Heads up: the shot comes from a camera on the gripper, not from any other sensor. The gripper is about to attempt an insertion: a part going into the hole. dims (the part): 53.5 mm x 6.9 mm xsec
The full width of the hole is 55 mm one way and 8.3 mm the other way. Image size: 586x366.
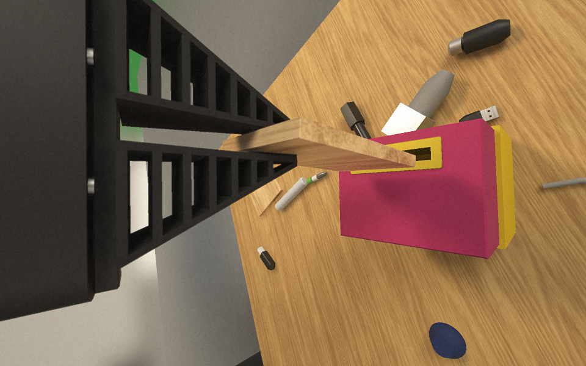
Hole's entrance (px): x=389, y=157
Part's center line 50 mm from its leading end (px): x=326, y=154
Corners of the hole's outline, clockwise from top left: x=356, y=156, x=430, y=146, x=431, y=159, x=356, y=166
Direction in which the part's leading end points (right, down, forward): [0.73, 0.05, 0.68]
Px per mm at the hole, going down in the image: 1.4
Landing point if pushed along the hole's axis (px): x=388, y=165
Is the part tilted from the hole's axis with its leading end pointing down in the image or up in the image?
Down
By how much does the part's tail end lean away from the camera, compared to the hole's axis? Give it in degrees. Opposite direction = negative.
1
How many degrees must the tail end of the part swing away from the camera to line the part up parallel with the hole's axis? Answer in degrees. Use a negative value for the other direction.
-1
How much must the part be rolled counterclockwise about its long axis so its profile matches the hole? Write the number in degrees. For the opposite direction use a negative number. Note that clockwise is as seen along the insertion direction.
1
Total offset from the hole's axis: 5.9 mm
